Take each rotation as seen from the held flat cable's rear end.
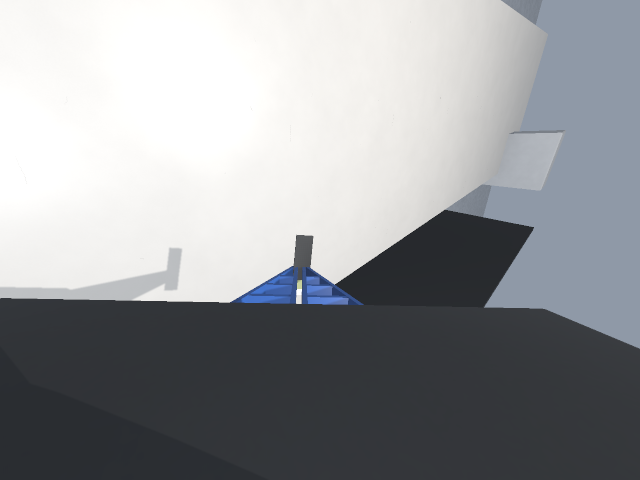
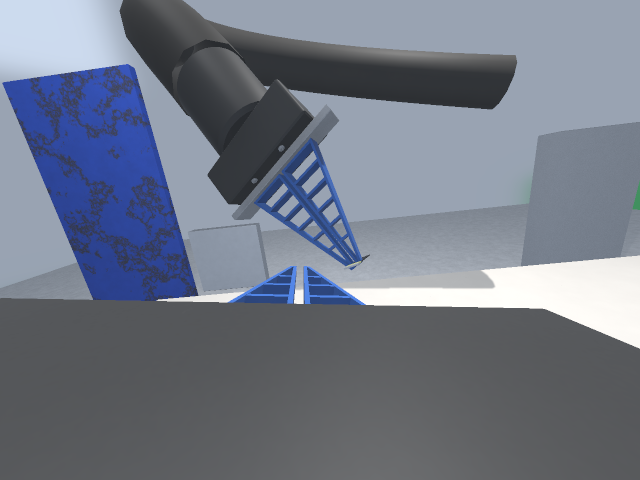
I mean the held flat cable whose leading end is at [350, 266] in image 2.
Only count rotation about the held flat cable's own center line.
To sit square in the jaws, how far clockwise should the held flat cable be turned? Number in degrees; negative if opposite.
17
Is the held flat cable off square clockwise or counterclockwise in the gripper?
Counterclockwise
